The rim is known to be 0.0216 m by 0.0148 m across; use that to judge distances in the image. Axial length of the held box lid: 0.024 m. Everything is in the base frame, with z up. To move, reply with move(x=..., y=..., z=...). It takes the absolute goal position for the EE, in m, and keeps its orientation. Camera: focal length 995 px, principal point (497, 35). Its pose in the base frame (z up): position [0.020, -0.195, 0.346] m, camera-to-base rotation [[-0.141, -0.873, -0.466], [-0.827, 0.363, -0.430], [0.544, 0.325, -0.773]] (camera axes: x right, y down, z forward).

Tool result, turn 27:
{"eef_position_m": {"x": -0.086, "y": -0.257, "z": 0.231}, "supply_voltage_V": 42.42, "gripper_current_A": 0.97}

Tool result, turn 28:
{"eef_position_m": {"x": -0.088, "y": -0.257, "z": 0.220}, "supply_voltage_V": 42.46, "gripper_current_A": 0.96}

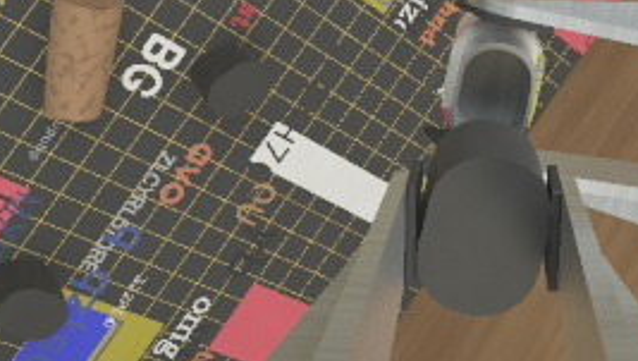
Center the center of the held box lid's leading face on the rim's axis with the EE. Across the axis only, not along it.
move(x=-0.073, y=-0.264, z=0.218)
